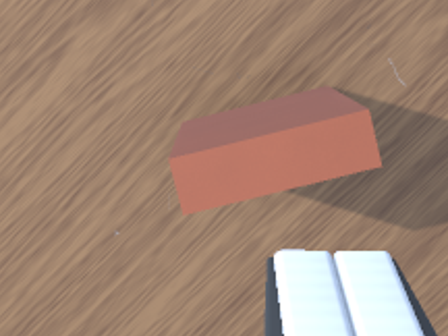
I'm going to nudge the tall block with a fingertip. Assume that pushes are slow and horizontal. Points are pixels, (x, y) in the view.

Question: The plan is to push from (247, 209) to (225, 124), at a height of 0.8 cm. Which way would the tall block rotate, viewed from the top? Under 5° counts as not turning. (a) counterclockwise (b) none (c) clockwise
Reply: c
